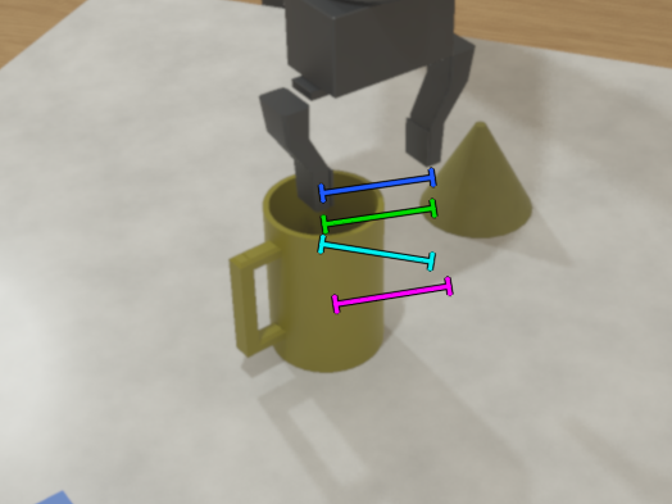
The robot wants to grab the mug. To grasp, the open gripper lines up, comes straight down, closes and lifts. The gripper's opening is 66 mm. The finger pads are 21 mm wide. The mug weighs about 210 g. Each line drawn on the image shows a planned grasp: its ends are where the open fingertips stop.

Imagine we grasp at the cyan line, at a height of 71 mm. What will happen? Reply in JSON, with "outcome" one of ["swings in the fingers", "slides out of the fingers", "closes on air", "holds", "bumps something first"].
{"outcome": "holds"}
